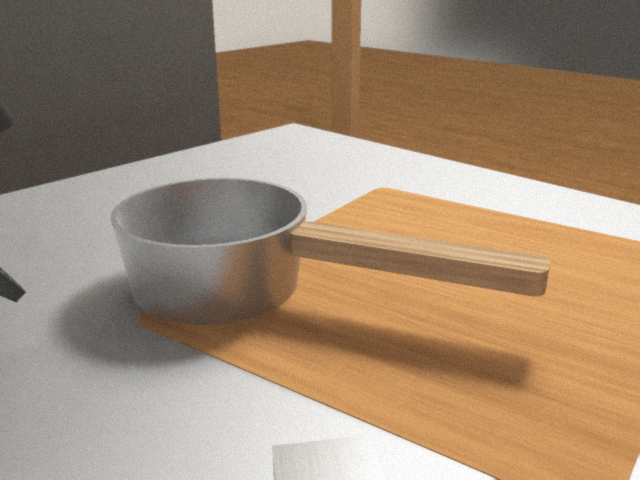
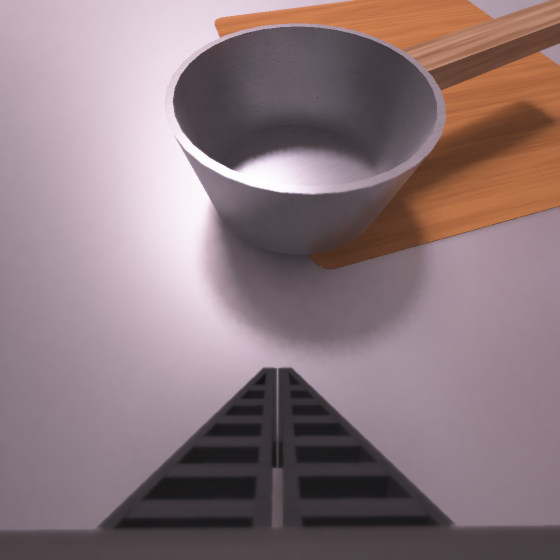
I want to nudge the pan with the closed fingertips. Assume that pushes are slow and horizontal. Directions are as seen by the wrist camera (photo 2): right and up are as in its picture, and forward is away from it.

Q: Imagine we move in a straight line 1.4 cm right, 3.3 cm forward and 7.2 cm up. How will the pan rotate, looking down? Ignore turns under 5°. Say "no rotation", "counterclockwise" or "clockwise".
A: no rotation

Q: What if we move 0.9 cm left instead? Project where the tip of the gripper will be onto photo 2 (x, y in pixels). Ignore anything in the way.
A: (250, 377)
